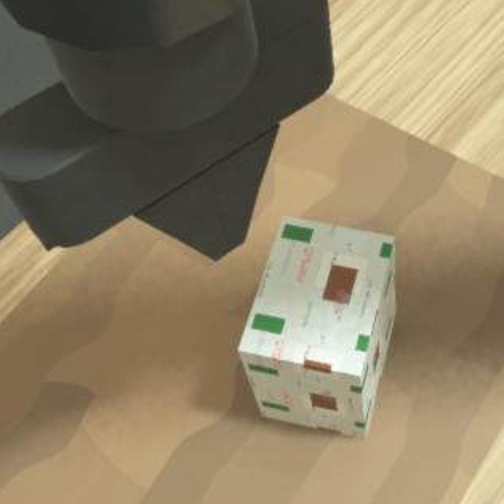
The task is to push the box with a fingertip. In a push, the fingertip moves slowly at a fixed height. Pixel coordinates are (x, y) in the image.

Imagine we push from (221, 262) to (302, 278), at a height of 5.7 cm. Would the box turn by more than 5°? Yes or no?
Yes

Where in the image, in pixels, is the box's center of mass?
(325, 330)

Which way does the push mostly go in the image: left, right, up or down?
right
